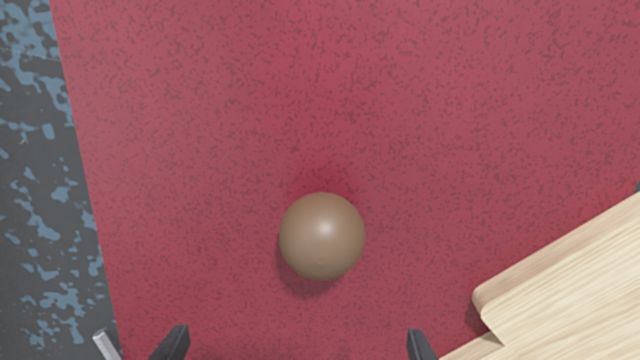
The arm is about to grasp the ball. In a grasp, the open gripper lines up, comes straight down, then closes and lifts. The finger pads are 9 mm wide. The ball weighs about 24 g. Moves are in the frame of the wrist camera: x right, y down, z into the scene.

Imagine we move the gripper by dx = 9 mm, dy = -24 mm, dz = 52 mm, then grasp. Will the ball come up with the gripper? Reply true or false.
true

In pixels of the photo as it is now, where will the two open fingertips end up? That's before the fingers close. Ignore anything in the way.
[247, 238] and [400, 240]
